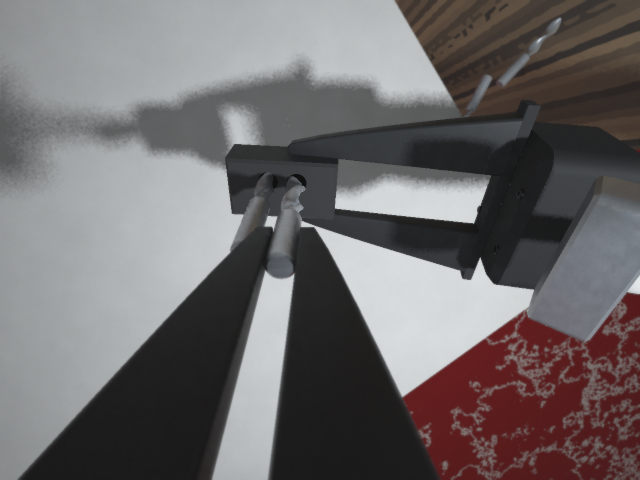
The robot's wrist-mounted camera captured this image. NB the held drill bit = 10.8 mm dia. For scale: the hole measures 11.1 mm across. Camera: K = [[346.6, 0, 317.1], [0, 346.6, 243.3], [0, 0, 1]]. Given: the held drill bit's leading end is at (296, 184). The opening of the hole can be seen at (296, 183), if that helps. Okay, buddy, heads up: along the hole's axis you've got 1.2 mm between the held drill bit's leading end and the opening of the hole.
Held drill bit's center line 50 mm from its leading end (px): (289, 220)
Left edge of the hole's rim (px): (287, 180)
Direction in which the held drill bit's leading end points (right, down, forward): [0.01, -0.47, 0.88]
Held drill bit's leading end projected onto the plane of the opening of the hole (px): (296, 183)

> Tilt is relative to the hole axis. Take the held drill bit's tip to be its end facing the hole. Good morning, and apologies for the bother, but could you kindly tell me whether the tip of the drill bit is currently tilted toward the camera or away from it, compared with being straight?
Away

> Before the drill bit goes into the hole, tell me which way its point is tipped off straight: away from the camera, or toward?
Away
